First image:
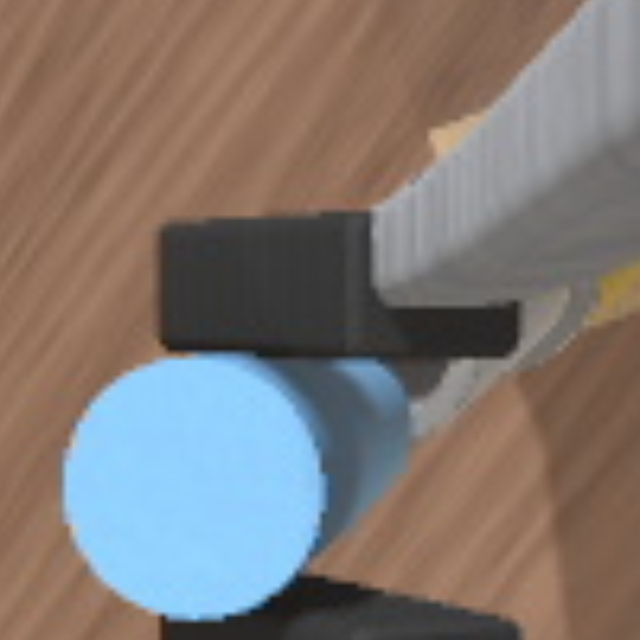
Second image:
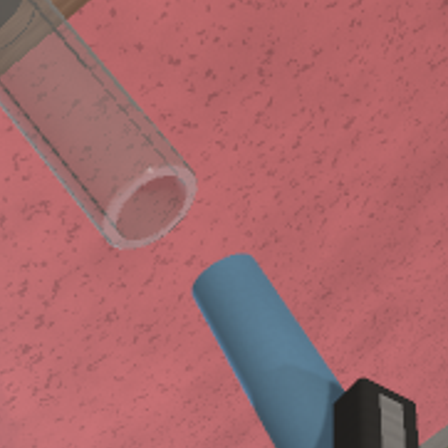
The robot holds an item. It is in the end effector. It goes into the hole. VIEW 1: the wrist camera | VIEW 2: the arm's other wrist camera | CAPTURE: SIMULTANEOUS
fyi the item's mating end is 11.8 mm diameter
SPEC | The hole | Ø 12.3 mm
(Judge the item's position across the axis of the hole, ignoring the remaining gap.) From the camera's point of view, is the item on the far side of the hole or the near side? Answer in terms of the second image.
The near side
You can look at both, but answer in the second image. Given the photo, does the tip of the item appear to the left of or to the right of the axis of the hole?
Right
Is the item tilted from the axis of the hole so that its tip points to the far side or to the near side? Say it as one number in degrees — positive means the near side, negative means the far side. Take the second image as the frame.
0
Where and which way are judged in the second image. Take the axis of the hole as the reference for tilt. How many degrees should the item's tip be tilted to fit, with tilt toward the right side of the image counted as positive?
-7°
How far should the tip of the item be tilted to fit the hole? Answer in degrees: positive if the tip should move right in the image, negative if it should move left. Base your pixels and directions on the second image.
-7°
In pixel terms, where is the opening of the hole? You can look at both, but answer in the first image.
(363, 339)
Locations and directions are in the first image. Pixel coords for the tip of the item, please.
(333, 427)
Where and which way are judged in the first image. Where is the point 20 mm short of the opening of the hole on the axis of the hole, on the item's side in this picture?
(296, 382)
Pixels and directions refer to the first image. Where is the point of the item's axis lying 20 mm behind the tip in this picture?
(279, 450)
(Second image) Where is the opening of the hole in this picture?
(152, 208)
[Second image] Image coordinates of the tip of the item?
(223, 277)
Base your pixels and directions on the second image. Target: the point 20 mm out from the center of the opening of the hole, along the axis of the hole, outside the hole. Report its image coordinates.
(231, 305)
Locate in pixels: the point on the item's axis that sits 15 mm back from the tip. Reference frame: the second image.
(276, 364)
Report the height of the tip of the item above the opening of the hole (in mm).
17.7
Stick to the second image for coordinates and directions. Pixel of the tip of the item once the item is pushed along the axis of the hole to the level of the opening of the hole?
(152, 191)
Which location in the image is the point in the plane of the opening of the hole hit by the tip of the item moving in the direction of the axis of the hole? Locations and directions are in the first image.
(389, 385)
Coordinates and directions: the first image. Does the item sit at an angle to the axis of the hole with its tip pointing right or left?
Left
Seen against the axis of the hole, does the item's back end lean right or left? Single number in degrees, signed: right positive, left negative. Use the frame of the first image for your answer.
+4
